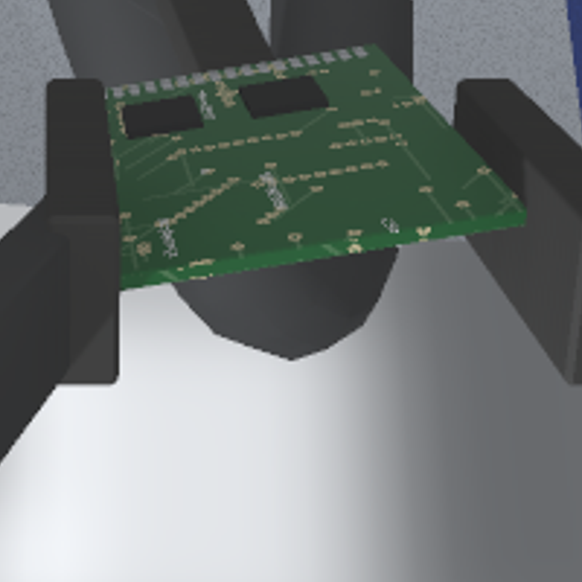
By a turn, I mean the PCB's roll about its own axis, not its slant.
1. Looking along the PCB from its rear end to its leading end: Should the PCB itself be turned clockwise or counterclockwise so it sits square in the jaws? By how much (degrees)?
9 deg clockwise
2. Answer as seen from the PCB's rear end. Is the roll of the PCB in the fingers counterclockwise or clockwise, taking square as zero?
Counterclockwise
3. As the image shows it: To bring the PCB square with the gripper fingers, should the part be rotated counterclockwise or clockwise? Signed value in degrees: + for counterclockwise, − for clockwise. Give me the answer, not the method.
-9
